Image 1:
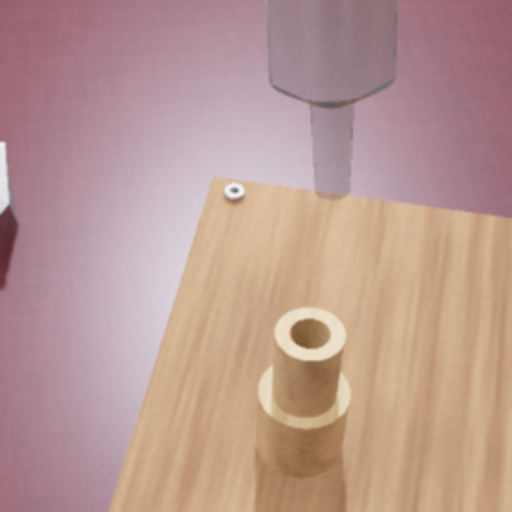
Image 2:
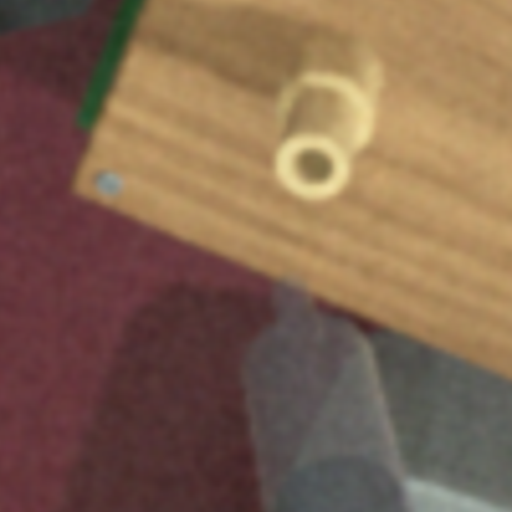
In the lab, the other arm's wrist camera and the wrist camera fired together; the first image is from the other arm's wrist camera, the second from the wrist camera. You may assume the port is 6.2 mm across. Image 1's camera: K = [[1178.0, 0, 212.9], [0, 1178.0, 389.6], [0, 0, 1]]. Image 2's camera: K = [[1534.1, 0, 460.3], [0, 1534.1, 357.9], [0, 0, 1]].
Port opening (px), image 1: (310, 333)
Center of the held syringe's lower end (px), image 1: (332, 192)
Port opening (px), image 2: (312, 166)
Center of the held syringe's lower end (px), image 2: (290, 288)
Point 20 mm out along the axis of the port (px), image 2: (292, 248)
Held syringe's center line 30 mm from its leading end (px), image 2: (324, 443)
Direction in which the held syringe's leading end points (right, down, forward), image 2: [-0.21, -0.62, 0.76]
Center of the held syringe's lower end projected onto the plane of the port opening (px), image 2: (317, 175)
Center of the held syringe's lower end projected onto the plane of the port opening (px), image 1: (317, 328)

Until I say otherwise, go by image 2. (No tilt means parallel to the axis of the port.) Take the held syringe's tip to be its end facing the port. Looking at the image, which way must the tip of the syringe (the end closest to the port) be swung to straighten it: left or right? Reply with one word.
right

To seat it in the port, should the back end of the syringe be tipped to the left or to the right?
left

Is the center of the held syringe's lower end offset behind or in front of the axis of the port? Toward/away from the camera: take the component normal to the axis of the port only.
Behind

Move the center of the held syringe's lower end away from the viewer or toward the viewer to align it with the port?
Toward

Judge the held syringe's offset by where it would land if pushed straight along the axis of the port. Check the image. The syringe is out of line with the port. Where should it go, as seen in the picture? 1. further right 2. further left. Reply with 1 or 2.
2

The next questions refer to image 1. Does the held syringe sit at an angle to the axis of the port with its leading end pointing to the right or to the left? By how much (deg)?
Right, 5.9 degrees

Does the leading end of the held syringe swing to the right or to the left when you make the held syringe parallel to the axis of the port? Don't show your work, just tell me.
Left
